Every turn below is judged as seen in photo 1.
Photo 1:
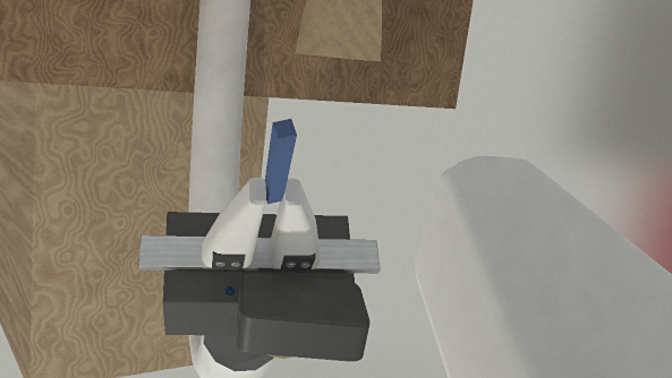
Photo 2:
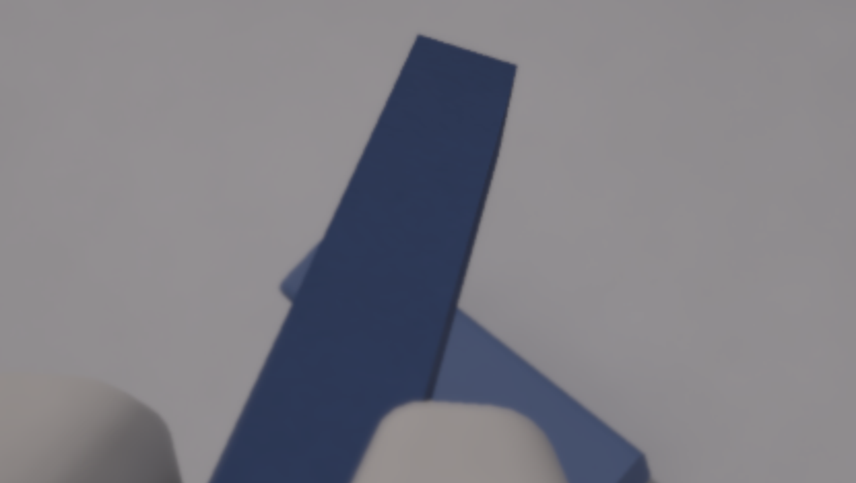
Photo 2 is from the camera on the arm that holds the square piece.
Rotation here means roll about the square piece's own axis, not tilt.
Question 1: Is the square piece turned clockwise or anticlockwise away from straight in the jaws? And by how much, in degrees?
anticlockwise, 14°
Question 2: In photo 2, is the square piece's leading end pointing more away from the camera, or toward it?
away
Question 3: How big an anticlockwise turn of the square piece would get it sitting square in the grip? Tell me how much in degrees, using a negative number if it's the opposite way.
-14
